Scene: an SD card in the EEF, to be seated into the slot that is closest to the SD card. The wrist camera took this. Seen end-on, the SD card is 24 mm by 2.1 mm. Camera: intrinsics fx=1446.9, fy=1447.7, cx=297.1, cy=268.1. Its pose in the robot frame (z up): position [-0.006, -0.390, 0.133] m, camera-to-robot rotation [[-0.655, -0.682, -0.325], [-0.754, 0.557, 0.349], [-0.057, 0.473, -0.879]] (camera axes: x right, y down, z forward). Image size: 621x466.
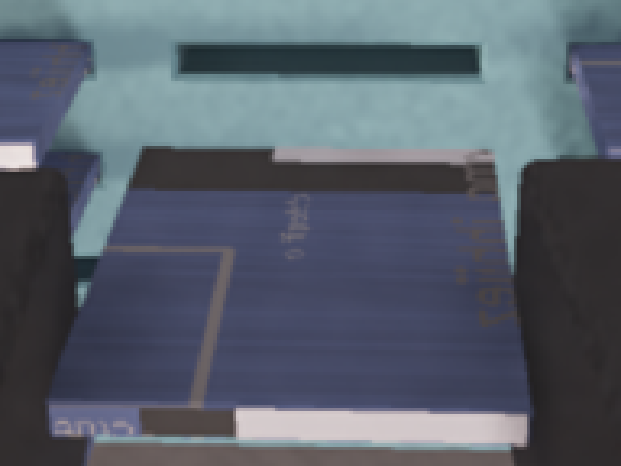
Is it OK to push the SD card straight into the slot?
Yes. It's lined up and straight, so slide it straight in.
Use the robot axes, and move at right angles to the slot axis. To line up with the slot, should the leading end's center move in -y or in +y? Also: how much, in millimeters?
0 mm
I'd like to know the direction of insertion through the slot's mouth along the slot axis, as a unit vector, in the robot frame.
[0.00, 0.00, -1.00]
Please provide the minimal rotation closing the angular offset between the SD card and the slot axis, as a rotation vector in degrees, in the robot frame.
[0, 0, 0]
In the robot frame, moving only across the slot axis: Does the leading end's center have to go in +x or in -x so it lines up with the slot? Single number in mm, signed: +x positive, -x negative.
0
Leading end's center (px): (317, 160)
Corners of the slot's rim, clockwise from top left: (175, 45), (482, 46), (481, 78), (177, 76)
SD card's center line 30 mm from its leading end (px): (288, 402)
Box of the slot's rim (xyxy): [175, 45, 482, 78]
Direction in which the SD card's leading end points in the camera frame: [0.06, -0.47, 0.88]
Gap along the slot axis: 19 mm
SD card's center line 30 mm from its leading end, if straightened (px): (290, 402)
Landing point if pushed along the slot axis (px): (327, 63)
